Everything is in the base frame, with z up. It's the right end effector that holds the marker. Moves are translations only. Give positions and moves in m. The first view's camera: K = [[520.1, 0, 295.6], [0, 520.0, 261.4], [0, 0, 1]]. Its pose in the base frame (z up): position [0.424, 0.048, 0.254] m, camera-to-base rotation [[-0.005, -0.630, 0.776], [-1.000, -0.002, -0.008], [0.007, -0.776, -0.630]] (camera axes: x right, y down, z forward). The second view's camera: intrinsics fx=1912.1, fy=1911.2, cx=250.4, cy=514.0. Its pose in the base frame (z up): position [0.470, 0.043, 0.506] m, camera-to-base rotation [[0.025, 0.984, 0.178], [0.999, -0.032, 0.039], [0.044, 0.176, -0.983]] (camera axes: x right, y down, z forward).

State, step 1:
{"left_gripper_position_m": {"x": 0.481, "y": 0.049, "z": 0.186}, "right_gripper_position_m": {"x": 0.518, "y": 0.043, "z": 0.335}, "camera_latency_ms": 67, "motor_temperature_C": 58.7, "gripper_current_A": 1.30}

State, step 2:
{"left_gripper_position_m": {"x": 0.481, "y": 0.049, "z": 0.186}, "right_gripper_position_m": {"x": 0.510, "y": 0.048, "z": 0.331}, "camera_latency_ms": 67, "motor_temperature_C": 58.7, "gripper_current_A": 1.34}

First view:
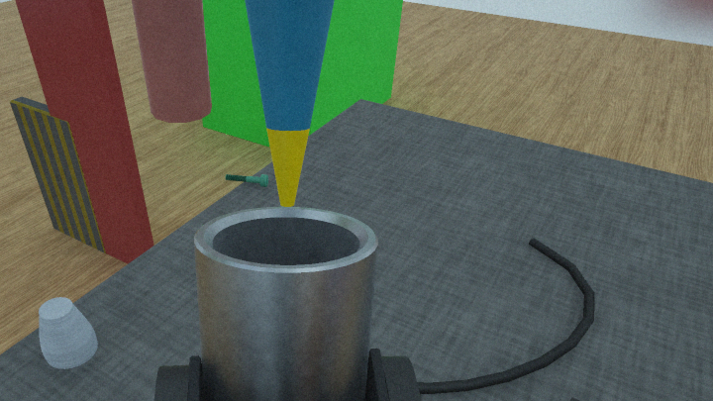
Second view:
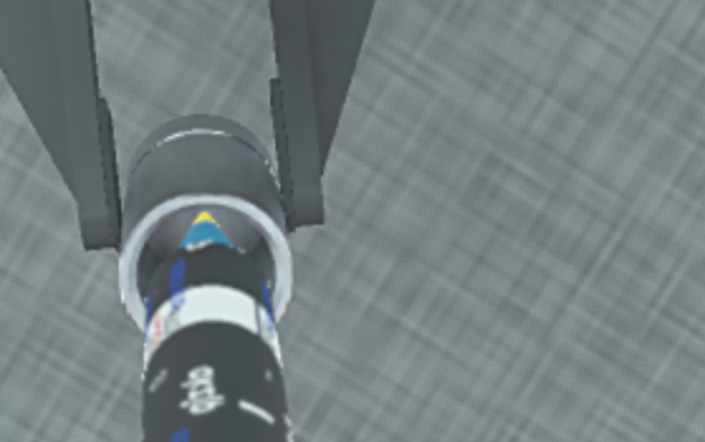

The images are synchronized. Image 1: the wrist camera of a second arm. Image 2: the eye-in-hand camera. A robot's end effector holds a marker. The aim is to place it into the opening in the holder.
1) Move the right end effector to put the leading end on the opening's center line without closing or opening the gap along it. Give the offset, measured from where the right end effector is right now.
{"x": 0.012, "y": 0.000, "z": -0.003}

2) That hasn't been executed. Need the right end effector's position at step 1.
{"x": 0.518, "y": 0.043, "z": 0.335}
